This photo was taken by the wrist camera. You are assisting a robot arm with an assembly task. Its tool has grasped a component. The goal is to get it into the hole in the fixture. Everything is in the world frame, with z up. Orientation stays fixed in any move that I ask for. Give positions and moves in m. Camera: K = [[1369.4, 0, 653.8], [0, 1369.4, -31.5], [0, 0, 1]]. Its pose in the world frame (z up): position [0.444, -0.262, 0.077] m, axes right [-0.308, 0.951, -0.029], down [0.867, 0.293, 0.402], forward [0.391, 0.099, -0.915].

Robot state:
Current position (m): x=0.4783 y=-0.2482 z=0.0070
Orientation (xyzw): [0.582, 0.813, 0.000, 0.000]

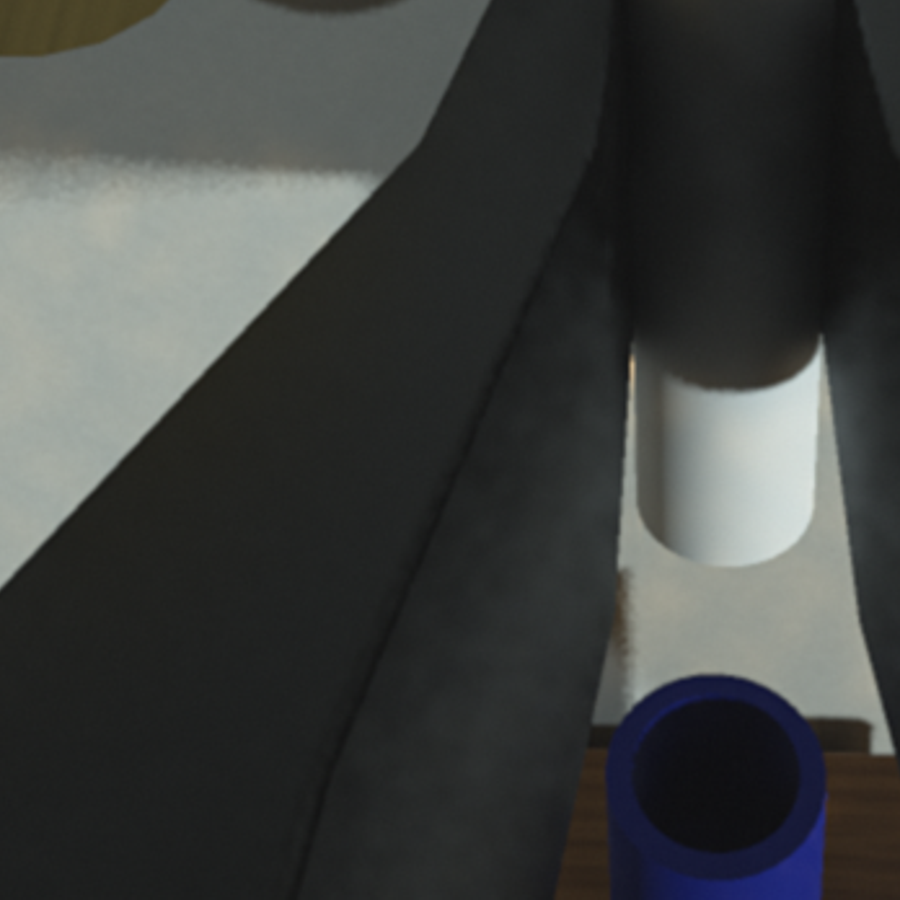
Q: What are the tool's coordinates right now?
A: x=0.4783 y=-0.2482 z=0.0070

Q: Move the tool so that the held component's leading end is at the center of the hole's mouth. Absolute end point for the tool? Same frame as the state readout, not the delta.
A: x=0.4990 y=-0.2417 z=0.0085
